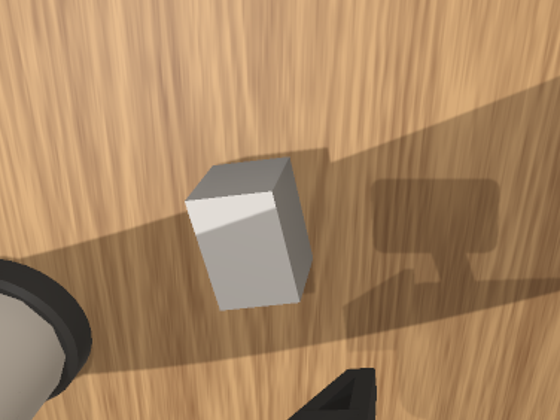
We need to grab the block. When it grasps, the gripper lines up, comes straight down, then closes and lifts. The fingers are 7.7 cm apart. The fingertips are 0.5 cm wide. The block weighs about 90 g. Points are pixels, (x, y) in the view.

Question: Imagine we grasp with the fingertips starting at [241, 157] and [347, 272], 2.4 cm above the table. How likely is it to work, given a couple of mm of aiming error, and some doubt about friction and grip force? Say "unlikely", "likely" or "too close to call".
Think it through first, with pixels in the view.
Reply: Way in: clear.
The fingers overlap it by 1.9 cm from their tips.
They meet a corner or a slope.
That's too steep for friction to hold.
Answer: unlikely
